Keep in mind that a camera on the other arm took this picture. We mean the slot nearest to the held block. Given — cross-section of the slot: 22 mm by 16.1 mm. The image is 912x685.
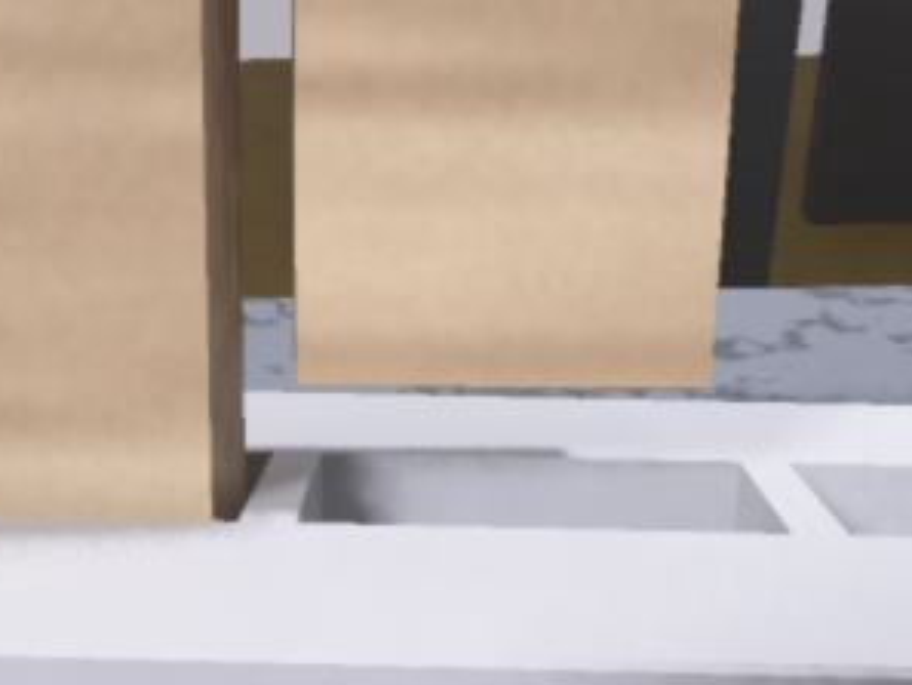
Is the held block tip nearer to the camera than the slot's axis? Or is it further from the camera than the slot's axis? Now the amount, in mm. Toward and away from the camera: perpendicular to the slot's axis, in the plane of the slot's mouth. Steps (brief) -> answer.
Leading end at (488, 365), slot at (535, 489)
Gap along the axis ≈ 5.3 mm
Pushed straight in, it lands at (484, 470)
Its miss has a component of 18.1 px further from the camera
Scale that way ≈ 4.18 px/mm
Offset = 18.1 / 4.18 = 4.3 mm
=> 4.3 mm further

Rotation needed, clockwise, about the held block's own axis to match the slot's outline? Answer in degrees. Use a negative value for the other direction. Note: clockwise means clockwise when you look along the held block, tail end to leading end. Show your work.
Across its leading end, its midline runs from (294, 364) to (679, 366)
Matched to the slot, that would run from (295, 361) to (682, 369)
So it's rolled about 6° anticlockwise
=> +6

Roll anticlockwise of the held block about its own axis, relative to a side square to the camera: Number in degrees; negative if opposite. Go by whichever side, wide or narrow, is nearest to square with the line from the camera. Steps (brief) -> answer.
Across its leading end, its midline runs from (294, 364) to (679, 366)
Square to the camera, that would run from (295, 361) to (682, 370)
So it's rolled about 7° anticlockwise
=> +7
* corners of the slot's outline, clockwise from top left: (321, 452), (739, 461), (792, 534), (294, 523)
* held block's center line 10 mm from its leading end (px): (494, 155)
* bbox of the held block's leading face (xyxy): [292, 346, 709, 388]
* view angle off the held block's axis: 82 deg
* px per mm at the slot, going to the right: 20.7
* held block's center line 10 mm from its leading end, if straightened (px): (494, 155)
